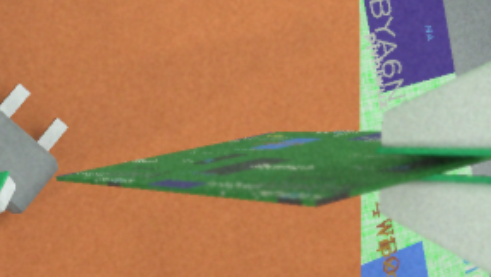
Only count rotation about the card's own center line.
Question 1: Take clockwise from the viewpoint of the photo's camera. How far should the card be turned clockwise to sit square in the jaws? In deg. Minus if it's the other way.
+12
